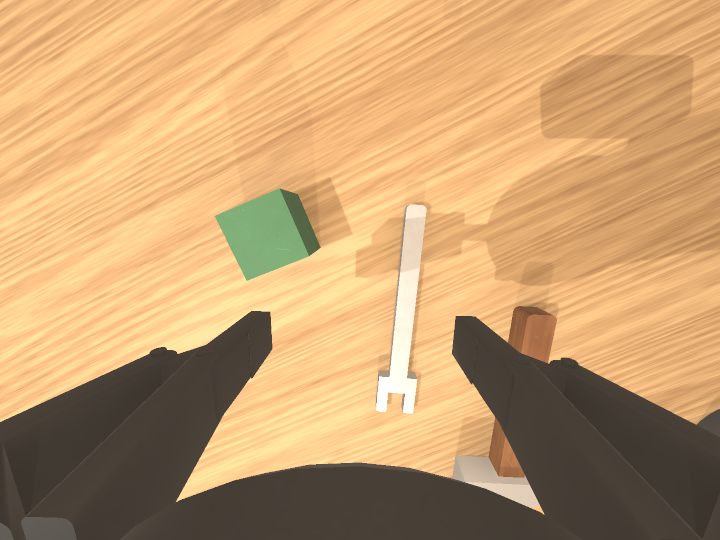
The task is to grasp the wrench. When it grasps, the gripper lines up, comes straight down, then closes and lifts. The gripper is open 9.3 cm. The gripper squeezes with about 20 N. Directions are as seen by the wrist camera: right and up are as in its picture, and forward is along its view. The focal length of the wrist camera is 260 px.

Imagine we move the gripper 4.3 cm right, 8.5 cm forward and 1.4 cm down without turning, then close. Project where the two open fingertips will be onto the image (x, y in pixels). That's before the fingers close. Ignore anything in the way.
(356, 323) and (468, 326)

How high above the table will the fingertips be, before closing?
0.5 cm

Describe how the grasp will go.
It's held firmly, and lifts cleanly.
